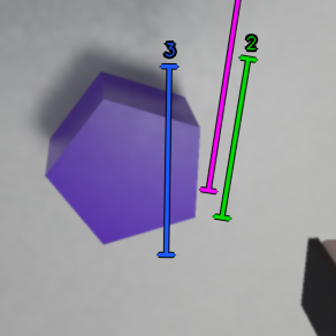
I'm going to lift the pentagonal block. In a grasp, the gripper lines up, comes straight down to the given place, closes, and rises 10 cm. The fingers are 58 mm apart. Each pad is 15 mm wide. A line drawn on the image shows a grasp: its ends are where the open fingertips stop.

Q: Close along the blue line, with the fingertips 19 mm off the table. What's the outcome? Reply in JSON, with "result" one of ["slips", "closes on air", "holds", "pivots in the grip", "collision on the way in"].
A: {"result": "holds"}
